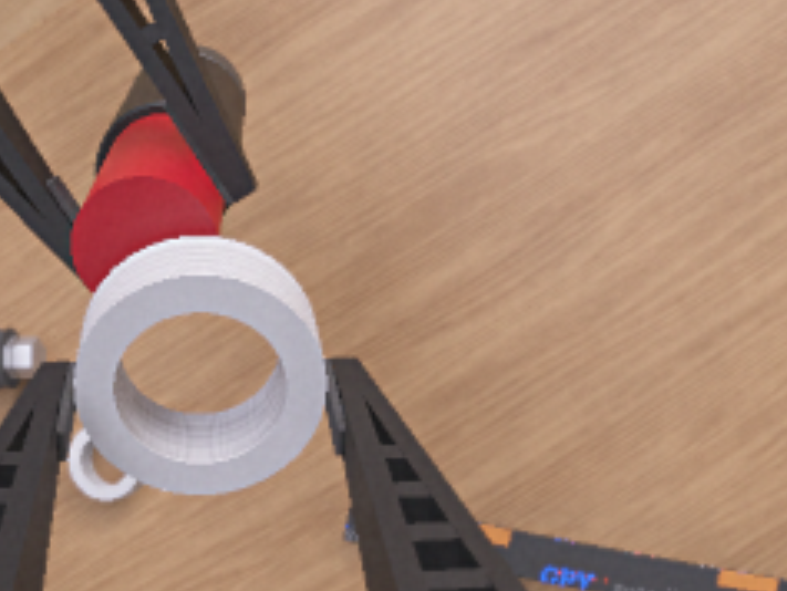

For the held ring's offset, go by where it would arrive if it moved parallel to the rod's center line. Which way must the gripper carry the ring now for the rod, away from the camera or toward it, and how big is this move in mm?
Toward the camera, 12.3 mm.
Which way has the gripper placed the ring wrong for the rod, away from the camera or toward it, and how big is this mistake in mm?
Away from the camera, 12.3 mm.
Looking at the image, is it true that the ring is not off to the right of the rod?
No
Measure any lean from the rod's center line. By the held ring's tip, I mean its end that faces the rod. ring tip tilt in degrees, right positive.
-4
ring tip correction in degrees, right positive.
4
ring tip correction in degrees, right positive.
4
